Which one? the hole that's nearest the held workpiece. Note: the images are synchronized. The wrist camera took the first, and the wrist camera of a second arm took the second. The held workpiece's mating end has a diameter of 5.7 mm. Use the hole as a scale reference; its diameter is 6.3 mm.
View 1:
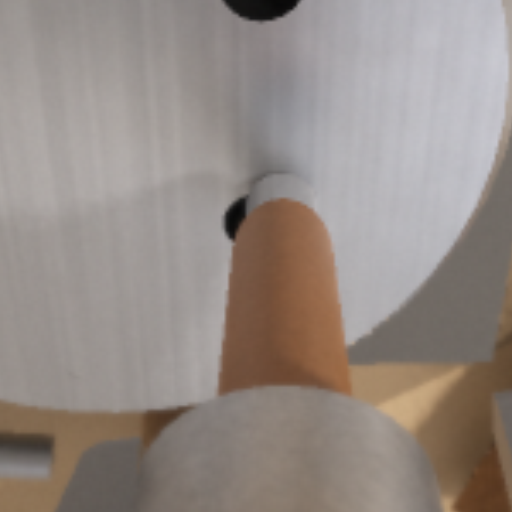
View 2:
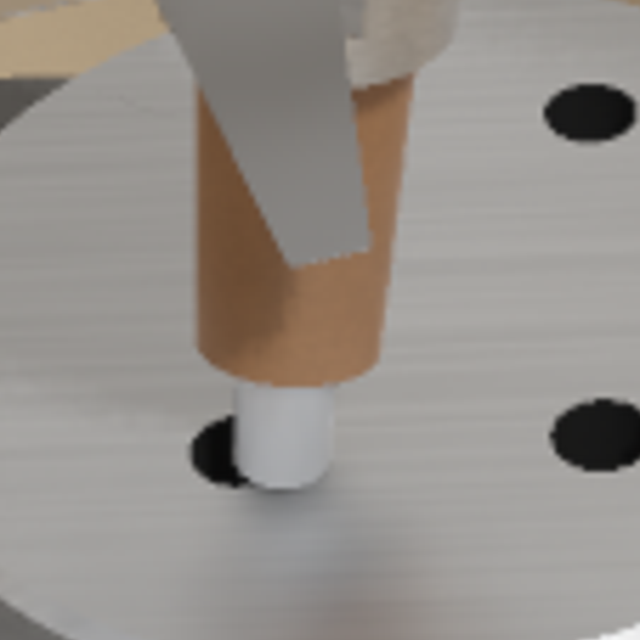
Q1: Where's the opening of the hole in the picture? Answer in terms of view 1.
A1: (261, 222)
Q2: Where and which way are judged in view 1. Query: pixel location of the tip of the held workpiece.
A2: (281, 203)
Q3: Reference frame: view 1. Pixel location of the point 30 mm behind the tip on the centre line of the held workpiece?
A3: (285, 466)
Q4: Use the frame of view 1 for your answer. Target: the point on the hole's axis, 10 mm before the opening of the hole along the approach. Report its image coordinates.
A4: (266, 305)
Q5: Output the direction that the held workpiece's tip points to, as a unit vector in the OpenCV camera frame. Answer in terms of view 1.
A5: [0.06, -0.49, 0.87]
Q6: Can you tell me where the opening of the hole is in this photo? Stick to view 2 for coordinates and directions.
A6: (241, 450)
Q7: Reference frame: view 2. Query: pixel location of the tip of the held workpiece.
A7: (281, 458)
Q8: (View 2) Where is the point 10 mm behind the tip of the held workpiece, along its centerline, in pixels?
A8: (289, 329)
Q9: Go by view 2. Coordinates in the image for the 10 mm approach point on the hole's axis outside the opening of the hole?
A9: (224, 327)
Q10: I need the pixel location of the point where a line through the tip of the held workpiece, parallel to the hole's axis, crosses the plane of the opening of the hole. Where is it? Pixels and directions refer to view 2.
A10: (282, 467)
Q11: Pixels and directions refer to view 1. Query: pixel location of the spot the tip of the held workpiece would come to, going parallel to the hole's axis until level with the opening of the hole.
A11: (281, 198)
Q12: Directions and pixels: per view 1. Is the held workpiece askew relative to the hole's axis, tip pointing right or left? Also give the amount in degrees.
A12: Right, 2.3°
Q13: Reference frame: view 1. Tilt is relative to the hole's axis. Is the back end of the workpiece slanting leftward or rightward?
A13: It slants leftward.
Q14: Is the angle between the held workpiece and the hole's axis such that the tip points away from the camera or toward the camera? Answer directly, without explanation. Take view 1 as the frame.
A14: Away
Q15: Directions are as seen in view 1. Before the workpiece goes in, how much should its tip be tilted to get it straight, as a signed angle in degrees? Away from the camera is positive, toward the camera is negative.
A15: -8.0°
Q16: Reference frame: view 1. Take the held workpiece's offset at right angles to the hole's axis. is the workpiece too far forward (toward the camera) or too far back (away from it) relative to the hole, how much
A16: too far forward, 2.4 mm
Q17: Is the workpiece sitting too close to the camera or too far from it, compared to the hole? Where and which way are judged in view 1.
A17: Too close
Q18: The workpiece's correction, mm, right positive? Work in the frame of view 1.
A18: -1.8 mm
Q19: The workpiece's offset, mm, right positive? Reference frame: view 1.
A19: 1.8 mm
